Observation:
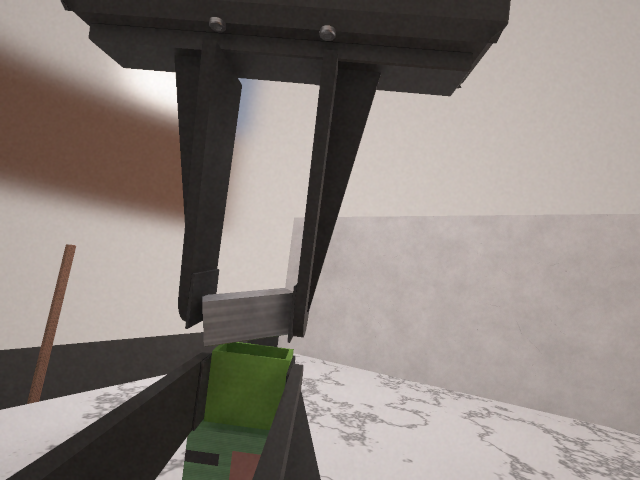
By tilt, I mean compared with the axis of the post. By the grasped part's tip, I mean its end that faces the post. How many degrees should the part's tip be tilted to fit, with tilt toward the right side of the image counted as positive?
-9°

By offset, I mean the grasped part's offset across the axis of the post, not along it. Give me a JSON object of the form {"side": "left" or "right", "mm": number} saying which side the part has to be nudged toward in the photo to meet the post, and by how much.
{"side": "right", "mm": 2.4}

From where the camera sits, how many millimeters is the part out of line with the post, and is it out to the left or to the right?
2.4 mm, to the left

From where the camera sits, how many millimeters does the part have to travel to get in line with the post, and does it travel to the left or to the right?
2.4 mm, to the right

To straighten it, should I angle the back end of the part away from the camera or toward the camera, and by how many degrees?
Toward the camera, 2 degrees

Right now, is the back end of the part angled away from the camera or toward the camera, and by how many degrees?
Away from the camera, 2 degrees

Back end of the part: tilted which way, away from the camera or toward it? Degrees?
Away from the camera, 2°
